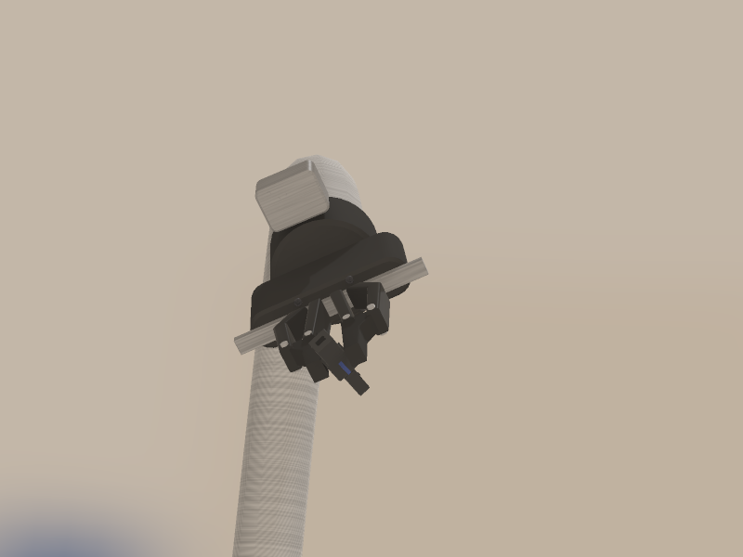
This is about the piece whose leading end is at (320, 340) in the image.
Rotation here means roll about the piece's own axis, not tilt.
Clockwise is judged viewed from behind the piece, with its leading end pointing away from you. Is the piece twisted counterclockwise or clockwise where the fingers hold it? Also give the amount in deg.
Clockwise, 22°
